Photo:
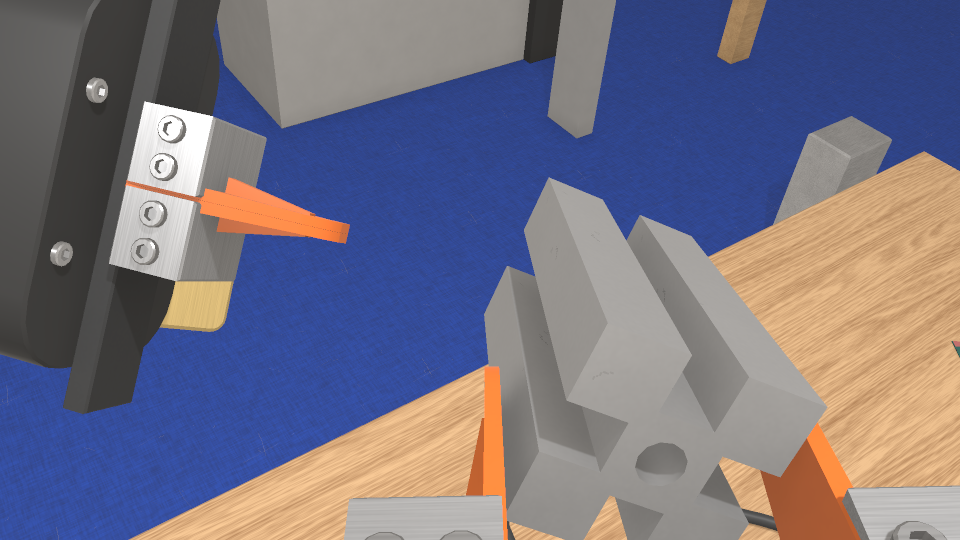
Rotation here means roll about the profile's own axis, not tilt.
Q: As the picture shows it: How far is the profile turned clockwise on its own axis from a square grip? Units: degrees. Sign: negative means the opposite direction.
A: 24

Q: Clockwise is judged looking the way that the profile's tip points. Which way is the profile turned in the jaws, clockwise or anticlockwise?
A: Clockwise

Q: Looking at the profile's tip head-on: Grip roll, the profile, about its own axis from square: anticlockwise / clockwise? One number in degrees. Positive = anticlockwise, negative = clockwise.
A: 24

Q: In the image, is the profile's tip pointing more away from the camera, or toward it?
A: Away

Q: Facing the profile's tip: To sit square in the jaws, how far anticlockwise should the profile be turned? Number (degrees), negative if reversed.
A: -24
